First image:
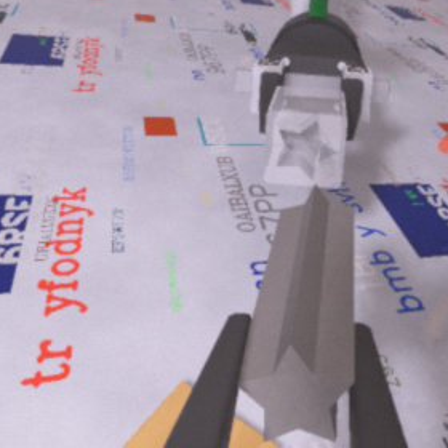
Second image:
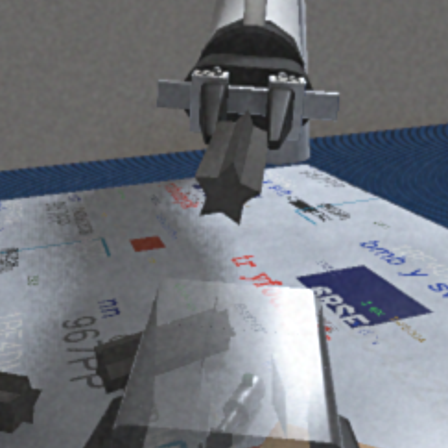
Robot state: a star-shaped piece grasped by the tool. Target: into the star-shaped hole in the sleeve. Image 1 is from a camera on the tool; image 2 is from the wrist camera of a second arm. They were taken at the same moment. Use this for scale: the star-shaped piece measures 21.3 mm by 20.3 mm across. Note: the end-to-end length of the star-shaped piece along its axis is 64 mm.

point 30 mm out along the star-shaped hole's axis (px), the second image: (240, 277)
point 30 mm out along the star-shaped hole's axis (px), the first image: (300, 180)
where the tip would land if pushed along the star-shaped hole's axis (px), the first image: (321, 137)
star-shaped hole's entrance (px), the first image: (304, 150)
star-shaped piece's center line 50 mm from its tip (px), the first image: (302, 341)
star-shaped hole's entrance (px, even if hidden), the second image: (234, 351)
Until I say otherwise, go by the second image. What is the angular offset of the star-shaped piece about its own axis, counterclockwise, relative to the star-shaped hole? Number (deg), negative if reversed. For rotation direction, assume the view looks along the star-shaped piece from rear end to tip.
27
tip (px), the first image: (318, 218)
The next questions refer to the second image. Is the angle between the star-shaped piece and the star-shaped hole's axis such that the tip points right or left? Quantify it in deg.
left, 3°
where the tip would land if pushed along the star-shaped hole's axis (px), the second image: (204, 323)
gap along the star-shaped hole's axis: 68.3 mm
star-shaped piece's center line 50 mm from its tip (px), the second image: (239, 145)
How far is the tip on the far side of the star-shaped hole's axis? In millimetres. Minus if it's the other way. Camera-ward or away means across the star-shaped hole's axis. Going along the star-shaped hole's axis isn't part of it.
-5.8
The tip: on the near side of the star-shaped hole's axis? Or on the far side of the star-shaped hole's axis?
near side
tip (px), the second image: (225, 194)
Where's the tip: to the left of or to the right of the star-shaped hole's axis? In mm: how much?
left, 6.8 mm
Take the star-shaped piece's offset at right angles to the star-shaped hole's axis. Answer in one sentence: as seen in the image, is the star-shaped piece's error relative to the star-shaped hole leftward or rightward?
Its error is leftward.
